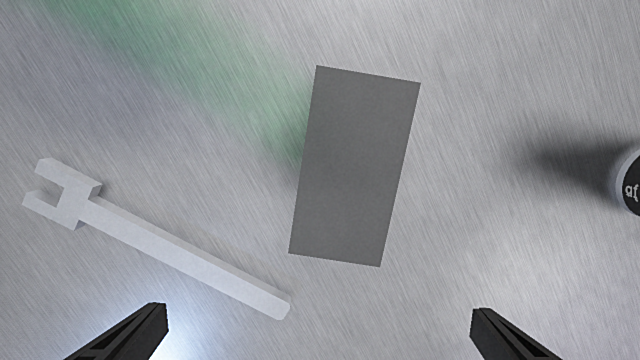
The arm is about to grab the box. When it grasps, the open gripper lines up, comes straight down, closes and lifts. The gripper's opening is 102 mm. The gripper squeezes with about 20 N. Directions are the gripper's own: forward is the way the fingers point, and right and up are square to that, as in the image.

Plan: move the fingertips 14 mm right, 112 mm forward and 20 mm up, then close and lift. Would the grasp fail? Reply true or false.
false
